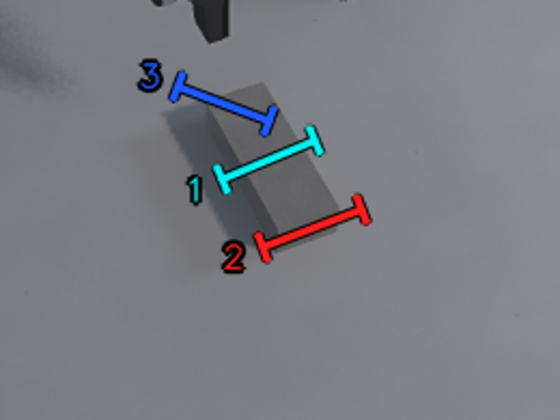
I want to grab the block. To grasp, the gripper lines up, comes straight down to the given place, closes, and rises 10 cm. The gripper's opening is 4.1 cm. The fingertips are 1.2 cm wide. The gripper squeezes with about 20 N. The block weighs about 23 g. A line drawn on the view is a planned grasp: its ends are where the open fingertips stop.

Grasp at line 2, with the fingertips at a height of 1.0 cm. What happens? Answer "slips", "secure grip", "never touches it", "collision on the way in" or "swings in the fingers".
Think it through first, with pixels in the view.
Open fingertips: [262, 247] and [361, 209]
Way in: clear.
The fingers overlap it by 0.6 cm from their tips.
Width at the pads: 2.4 cm
Once gripped, the pads press on it head-on.
Weight: about 23 g
Center of mass: [269, 164], 3.3 cm horizontally from the middle of where it's gripped
The pads can hold that.
Answer: secure grip
